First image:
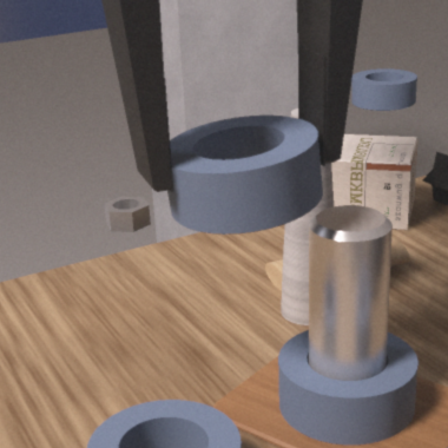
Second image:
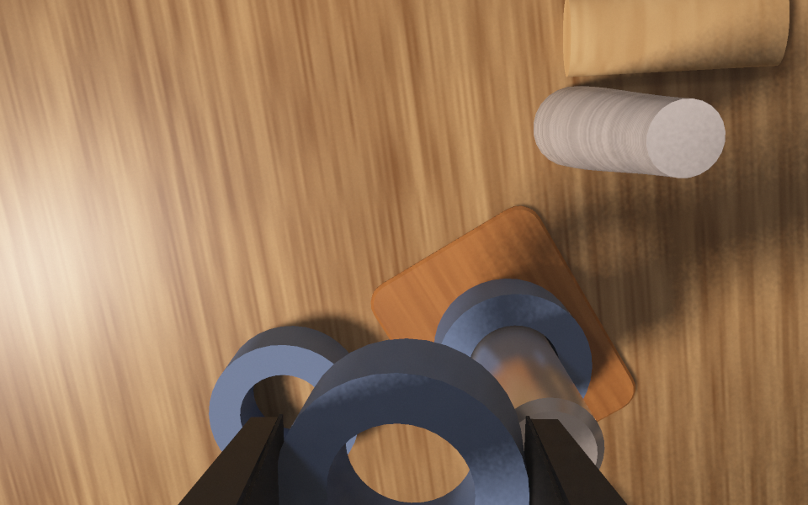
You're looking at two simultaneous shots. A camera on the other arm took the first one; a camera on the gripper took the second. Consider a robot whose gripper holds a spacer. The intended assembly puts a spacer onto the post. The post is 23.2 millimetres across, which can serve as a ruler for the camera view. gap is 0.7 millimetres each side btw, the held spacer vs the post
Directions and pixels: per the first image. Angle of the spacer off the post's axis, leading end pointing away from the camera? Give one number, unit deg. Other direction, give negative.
2.2
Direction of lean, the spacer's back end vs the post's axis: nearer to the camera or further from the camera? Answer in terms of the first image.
Nearer
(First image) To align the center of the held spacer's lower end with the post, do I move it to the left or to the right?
Right
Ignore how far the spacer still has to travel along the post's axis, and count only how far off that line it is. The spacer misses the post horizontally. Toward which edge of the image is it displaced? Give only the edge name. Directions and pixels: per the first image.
left
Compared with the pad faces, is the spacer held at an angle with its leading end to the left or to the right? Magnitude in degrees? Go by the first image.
Right, 5.7°
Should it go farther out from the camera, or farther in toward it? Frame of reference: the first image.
Farther out from the camera, 5 mm.
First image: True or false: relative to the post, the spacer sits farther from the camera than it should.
False
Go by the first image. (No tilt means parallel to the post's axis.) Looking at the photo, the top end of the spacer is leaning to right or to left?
left
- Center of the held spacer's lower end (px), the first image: [246, 200]
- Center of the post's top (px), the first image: [350, 218]
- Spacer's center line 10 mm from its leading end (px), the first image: [241, 166]
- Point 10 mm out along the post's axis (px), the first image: [351, 184]
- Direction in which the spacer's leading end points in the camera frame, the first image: [0.14, 0.87, 0.48]
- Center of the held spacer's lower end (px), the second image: [409, 443]
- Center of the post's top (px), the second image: [549, 455]
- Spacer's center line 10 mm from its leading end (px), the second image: [404, 471]
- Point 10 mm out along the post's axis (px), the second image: [561, 482]
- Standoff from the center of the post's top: 8 mm
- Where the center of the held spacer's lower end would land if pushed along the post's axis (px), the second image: [409, 424]
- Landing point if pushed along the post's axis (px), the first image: [247, 227]
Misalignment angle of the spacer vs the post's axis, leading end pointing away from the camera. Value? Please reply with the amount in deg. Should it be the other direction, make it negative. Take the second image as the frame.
1.4
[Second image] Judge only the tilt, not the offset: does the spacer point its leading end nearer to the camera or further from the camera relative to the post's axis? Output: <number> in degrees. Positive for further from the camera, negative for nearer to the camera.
1.4
